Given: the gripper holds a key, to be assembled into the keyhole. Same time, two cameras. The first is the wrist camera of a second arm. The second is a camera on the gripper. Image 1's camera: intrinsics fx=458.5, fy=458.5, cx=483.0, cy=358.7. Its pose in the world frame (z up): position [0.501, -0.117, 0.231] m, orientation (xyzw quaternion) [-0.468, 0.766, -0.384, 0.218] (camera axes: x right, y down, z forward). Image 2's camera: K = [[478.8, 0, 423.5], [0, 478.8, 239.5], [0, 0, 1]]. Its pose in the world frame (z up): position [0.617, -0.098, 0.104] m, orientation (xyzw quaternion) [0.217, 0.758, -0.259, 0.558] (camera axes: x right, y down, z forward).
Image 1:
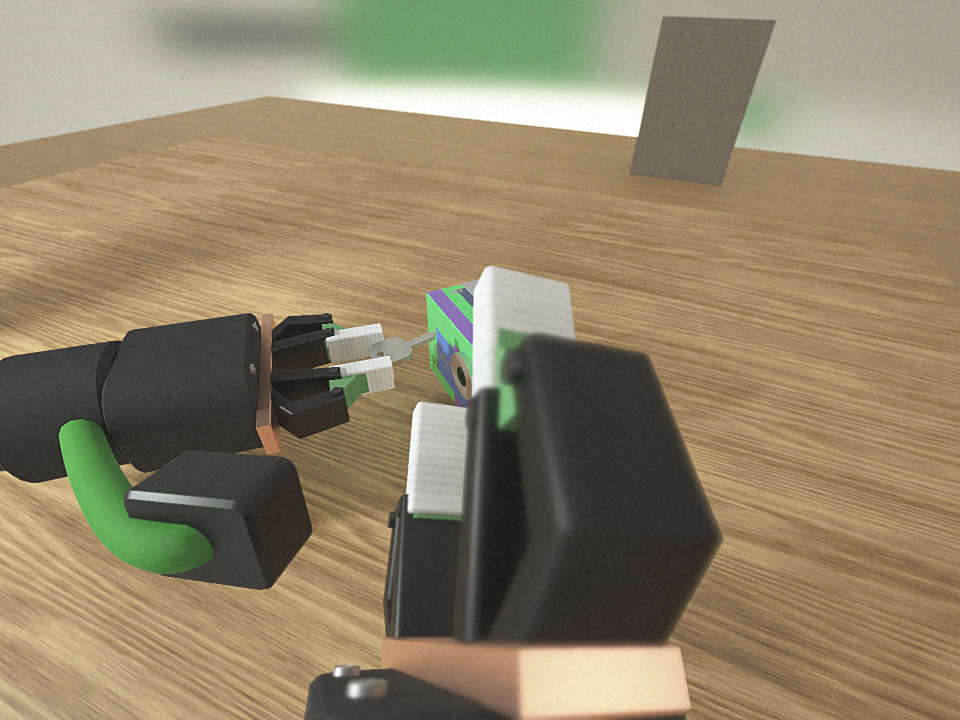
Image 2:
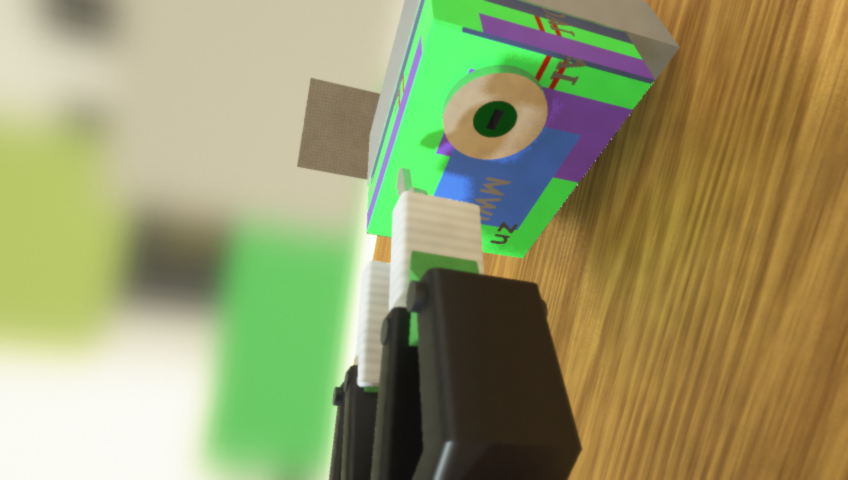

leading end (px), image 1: [435, 333]

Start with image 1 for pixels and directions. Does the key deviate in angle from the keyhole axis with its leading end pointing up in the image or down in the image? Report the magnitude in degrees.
7° up

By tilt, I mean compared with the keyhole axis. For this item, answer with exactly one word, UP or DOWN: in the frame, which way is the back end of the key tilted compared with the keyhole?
DOWN
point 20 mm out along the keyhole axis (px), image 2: [505, 168]
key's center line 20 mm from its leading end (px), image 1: [405, 346]
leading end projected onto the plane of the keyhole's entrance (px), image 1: [448, 330]
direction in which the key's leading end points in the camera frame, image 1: [0.77, -0.37, 0.52]
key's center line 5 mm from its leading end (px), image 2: [403, 181]
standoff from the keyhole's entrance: 8.3 mm
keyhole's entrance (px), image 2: [494, 119]

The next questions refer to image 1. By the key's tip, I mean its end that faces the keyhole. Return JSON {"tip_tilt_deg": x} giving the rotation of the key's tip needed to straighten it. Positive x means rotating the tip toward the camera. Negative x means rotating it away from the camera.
{"tip_tilt_deg": 9}

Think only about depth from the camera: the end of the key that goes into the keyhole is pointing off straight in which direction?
Away from the camera
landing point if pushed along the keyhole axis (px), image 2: [402, 152]
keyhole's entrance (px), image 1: [461, 376]

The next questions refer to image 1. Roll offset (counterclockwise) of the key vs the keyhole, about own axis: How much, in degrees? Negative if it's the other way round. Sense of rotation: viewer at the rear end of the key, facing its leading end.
-2
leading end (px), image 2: [402, 172]
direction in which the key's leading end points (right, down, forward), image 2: [-0.09, -0.63, 0.77]
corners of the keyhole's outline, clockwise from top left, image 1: [458, 371], [463, 378], [463, 381], [459, 375]
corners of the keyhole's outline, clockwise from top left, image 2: [495, 108], [504, 110], [494, 130], [485, 128]

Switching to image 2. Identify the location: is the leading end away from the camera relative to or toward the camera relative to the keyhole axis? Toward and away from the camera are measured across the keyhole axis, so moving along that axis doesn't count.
away

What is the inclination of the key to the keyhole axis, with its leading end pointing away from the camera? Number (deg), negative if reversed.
11

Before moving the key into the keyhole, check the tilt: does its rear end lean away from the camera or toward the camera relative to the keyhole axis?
toward
